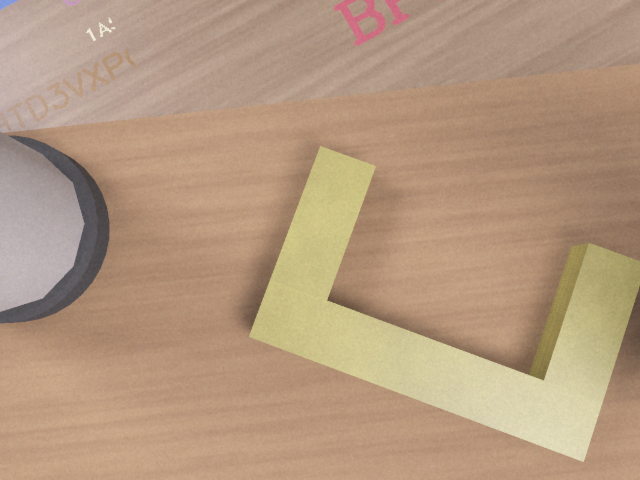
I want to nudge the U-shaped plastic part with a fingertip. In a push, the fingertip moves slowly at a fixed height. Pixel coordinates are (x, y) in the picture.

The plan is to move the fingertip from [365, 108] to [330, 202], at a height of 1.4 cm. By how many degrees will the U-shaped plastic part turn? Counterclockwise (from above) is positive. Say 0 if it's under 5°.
12
